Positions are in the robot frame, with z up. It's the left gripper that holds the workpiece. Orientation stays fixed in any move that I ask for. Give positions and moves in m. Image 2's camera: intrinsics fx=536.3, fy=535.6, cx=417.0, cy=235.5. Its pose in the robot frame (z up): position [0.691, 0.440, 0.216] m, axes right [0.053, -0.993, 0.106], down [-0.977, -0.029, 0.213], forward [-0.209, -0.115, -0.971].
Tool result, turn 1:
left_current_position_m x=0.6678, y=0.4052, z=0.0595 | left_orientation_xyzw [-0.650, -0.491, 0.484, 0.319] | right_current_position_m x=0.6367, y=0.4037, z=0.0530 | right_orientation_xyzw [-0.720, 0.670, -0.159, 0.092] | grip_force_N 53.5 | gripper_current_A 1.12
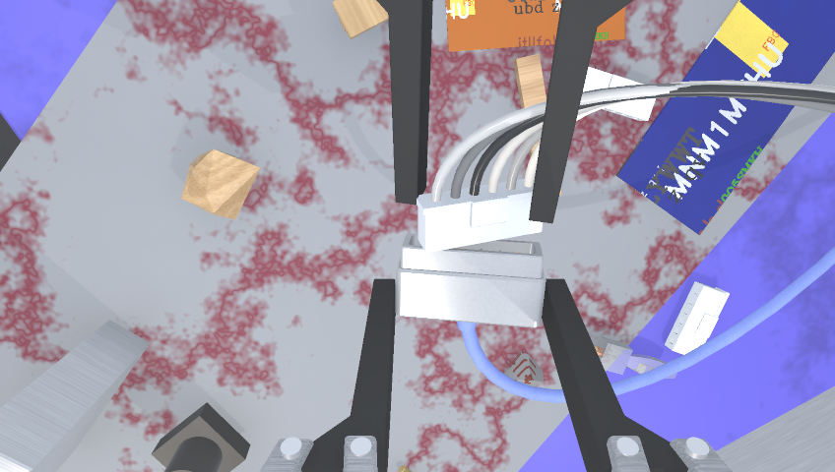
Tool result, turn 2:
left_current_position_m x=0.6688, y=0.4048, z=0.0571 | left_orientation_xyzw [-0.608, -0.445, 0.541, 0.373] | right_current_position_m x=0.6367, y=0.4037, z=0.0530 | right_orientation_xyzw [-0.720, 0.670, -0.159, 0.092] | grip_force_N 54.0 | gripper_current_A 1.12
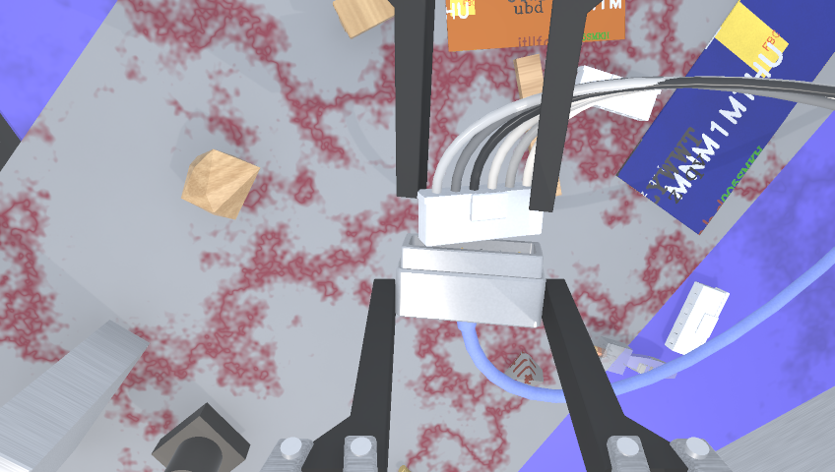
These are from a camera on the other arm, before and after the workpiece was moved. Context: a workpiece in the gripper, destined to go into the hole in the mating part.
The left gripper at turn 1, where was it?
x=0.6678, y=0.4052, z=0.0595

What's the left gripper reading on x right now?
0.6688

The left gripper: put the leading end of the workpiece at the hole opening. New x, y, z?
x=0.6659, y=0.4072, z=0.0562

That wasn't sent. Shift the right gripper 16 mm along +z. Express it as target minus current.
x=0.0000, y=0.0000, z=0.0160
